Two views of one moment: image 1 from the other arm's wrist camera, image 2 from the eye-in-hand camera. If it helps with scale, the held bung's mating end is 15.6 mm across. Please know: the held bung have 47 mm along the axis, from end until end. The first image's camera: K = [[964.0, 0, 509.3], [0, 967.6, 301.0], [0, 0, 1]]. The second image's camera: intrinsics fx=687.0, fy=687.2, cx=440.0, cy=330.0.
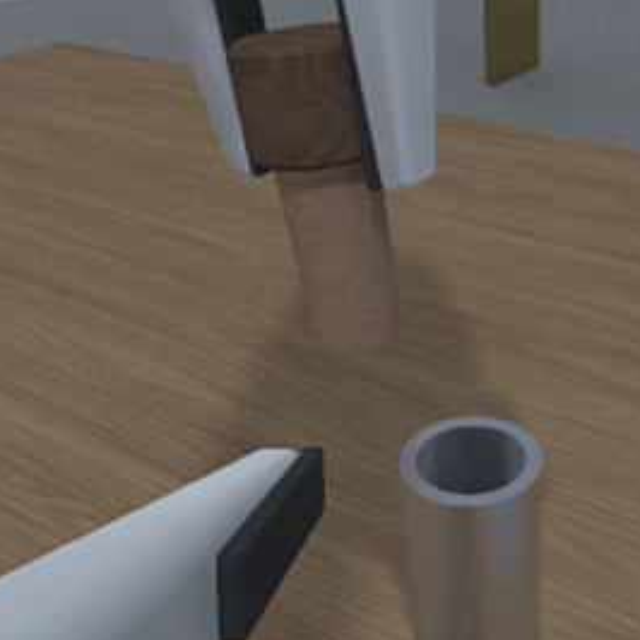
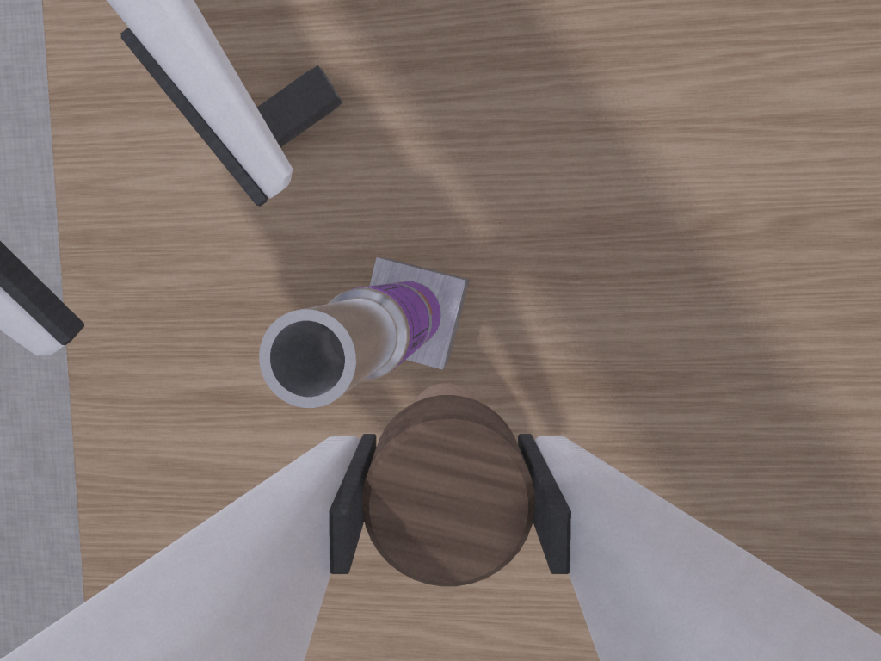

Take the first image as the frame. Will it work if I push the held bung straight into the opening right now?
Not yet. Swing the held bung's tail end 4° right and 5° closer to the camera, pivoting on its tip. Move the held bung 15.6 mm right and 26.8 mm closer to the camera. Then guide it straight in.
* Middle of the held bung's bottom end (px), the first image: [357, 329]
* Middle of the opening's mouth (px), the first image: [471, 458]
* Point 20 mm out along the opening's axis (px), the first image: [466, 337]
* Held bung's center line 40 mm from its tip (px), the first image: [312, 81]
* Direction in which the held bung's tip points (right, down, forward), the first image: [0.10, 0.91, 0.41]
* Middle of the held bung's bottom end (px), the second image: [445, 419]
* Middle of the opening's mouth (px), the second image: [307, 359]
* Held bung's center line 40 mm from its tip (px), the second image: [448, 488]
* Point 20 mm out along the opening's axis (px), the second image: [272, 374]
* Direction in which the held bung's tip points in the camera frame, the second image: [0.00, -0.10, 0.99]
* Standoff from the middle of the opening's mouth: 7.0 mm
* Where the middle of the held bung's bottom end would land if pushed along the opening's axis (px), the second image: [449, 411]
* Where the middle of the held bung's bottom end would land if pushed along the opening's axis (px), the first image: [361, 366]
